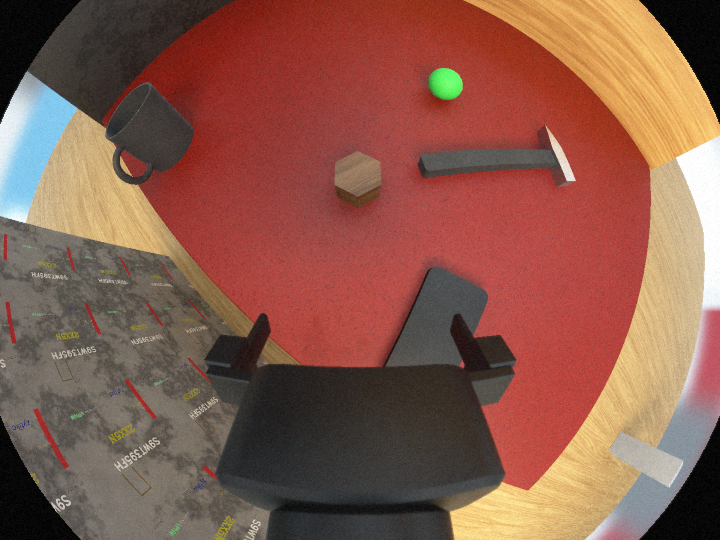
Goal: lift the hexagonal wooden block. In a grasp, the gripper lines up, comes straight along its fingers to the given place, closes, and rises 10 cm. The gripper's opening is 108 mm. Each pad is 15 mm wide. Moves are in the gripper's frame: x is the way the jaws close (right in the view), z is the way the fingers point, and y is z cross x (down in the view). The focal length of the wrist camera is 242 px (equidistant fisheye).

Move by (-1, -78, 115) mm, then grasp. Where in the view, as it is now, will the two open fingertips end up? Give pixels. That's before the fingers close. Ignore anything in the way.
(300, 173) and (417, 173)

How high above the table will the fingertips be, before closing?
23 mm

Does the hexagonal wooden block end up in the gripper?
Yes
